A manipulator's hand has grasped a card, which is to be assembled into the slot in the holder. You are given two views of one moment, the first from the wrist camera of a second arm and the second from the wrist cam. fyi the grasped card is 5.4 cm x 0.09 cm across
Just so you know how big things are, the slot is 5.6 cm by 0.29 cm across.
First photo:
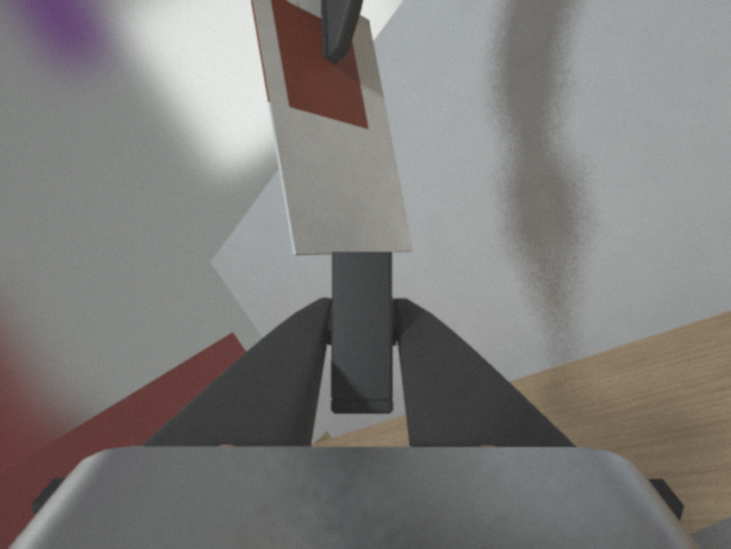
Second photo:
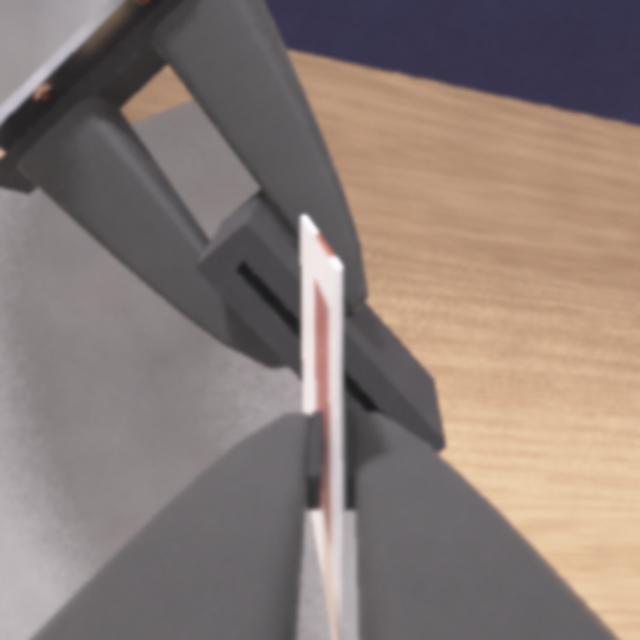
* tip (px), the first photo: (361,253)
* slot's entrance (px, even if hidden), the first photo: (363,270)
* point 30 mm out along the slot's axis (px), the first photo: (363,178)
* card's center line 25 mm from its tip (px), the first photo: (347,174)
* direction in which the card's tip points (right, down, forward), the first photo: [0.18, 0.98, -0.08]
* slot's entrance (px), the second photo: (325,359)
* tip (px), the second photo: (304,342)
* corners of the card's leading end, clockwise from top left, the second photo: (301,221), (305,221), (308,456), (304,456)
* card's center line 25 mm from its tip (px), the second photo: (311,368)
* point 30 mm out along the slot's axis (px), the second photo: (320,416)
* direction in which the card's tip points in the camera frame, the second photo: [-0.08, -0.20, 0.98]
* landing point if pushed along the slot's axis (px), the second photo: (305,335)
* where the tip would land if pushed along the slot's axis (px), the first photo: (361,266)
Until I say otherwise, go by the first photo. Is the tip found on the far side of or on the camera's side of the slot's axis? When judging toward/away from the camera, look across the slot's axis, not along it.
camera's side
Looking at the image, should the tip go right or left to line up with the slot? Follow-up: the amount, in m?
right, 0.0005 m
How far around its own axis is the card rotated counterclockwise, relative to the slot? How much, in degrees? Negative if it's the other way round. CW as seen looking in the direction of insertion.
-41
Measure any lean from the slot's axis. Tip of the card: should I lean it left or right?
Left.
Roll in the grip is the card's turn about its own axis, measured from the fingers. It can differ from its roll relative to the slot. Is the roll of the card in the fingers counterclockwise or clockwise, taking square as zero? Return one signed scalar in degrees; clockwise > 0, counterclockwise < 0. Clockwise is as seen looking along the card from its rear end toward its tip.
0
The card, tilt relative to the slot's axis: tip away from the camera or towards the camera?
away
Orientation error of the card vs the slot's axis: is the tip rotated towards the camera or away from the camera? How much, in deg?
away, 3°
